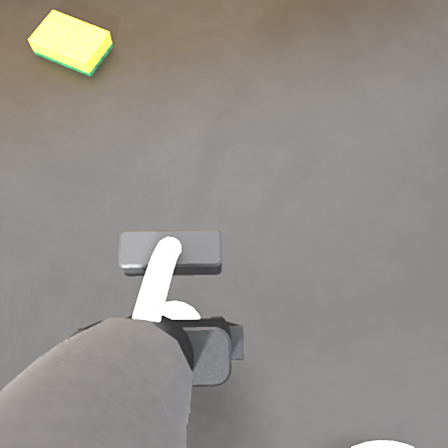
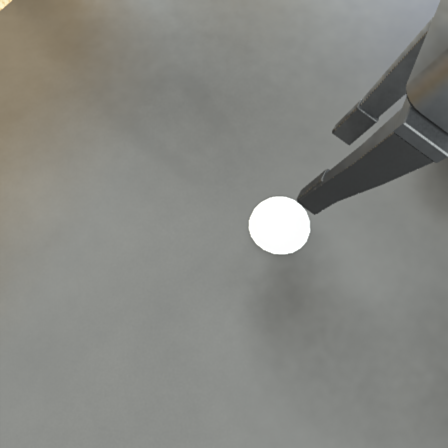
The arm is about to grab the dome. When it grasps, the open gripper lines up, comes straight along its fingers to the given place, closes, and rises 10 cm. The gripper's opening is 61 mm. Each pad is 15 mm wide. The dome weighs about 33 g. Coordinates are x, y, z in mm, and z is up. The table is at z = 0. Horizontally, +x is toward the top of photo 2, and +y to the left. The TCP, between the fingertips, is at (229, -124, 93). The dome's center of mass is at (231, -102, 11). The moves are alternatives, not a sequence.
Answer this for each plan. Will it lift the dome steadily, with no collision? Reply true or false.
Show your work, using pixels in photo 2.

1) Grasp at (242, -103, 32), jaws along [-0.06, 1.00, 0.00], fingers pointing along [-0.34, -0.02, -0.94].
Open fingertips: (251, 200) and (316, 197)
Their height above the table: 32 mm
Way in: clear.
Between the pads: nothing. They close 4 mm short of it.
Answer: false

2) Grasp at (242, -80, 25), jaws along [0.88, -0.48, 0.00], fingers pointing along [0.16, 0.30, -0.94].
Open fingertips: (243, 228) and (271, 180)
Their height above the table: 25 mm
Way in: clear.
The fingers overlap it by 2 mm from their tips.
They meet a corner or a slope.
That's too steep for friction to hold.
Answer: false
